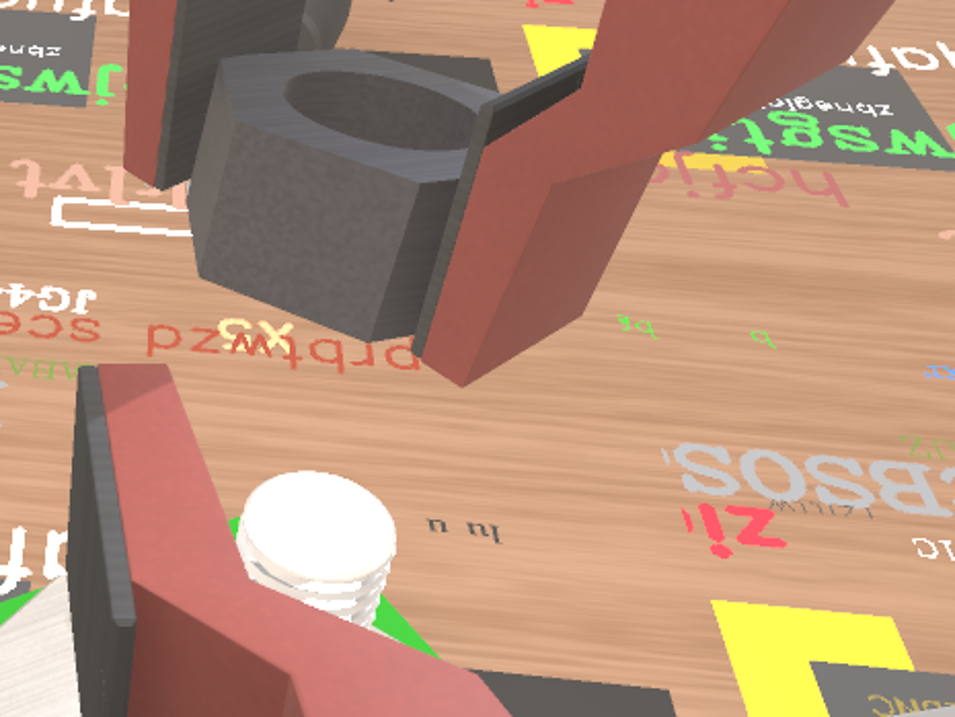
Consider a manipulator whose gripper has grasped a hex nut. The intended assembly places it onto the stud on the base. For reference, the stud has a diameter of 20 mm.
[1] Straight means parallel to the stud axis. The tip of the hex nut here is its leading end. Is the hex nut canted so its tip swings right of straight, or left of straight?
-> Left
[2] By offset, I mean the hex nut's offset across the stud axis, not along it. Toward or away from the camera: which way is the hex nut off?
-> Toward the camera
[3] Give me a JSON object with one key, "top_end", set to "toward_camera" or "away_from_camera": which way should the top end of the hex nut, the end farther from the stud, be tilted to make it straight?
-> {"top_end": "toward_camera"}
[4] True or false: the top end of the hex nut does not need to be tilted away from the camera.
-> True
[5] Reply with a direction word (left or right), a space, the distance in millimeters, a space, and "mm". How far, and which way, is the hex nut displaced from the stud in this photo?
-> left 5.0 mm
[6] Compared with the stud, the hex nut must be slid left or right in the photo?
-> Right
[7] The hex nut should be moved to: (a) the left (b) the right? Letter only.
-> b
